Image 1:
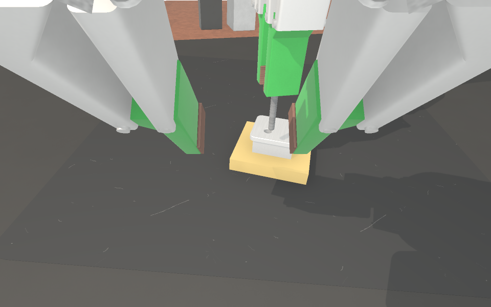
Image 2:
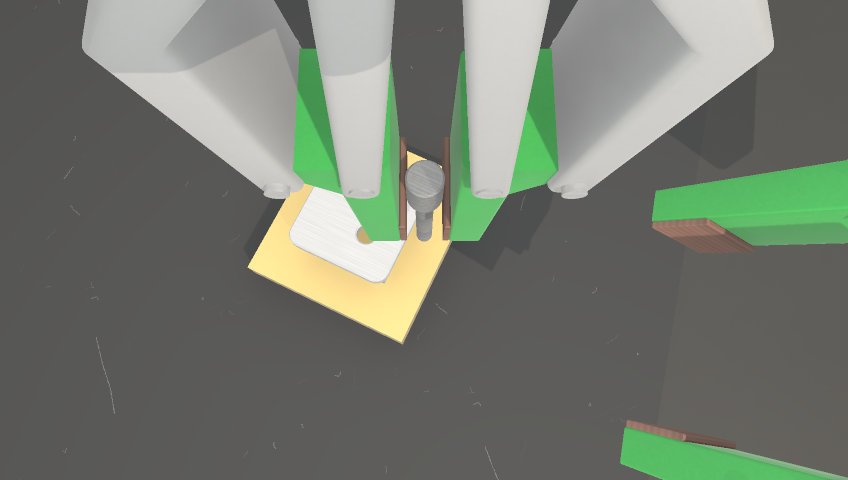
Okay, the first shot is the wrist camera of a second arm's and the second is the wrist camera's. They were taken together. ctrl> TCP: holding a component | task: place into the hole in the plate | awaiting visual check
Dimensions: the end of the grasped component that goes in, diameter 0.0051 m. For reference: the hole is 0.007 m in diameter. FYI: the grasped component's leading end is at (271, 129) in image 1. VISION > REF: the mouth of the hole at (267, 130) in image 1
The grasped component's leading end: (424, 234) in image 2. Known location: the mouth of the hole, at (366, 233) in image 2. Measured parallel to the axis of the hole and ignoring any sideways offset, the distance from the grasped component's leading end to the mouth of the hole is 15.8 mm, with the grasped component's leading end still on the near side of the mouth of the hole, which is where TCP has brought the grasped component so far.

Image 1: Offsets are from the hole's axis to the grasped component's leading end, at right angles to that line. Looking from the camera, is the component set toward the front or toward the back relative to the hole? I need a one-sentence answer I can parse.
It is set toward the front.
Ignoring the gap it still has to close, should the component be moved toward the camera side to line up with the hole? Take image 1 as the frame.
No
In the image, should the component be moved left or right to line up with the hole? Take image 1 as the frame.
Left
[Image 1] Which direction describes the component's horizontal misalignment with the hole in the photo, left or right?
Right
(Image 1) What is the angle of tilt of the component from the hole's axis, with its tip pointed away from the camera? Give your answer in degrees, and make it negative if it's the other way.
0
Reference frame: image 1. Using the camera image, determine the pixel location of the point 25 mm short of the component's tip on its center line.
(274, 102)
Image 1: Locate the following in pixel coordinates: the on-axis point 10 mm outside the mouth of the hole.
(269, 121)
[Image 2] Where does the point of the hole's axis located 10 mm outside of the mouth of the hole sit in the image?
(363, 226)
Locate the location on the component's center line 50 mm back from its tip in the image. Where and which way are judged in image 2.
(424, 186)
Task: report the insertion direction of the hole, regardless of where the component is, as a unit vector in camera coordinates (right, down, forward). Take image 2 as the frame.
[0.00, 0.25, 0.97]
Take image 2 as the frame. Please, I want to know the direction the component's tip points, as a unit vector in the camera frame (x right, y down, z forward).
[0.00, 0.23, 0.97]
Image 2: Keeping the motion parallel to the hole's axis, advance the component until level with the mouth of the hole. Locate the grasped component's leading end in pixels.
(424, 245)
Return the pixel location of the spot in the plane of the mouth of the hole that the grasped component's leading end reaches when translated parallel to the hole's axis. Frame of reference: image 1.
(269, 144)
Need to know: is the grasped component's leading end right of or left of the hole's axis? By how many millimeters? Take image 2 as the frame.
Right, 20.9 mm
